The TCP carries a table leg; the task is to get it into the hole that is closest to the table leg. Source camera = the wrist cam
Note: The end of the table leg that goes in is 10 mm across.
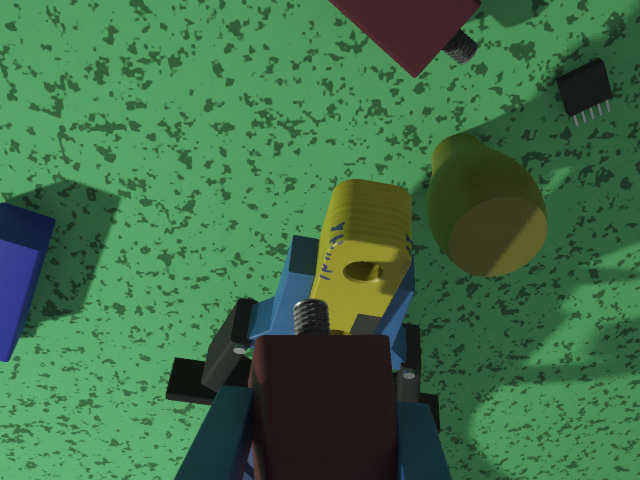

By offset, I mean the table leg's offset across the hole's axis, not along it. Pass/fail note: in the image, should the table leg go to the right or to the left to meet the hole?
To the right
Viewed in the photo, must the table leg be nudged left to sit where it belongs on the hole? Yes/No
No
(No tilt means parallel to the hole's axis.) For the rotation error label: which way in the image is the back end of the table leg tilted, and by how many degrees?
Right, 9.5°
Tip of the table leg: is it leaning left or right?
Left.
